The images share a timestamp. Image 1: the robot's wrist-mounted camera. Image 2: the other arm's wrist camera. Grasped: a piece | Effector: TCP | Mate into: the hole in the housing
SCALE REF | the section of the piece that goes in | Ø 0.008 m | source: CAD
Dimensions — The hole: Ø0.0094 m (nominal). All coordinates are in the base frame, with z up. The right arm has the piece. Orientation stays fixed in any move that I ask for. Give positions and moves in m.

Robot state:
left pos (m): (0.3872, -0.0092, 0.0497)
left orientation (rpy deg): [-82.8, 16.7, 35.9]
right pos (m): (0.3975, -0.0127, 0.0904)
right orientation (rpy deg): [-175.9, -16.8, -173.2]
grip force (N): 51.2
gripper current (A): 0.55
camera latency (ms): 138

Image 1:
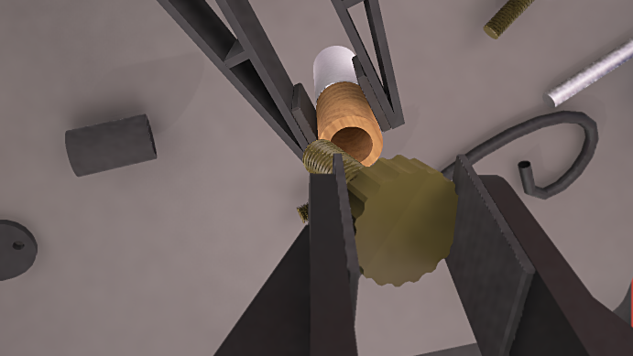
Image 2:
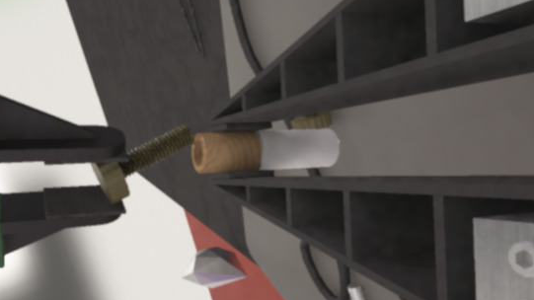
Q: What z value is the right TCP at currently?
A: 0.0904
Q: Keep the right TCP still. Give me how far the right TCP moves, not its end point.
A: (0.0000, 0.0000, 0.0000)
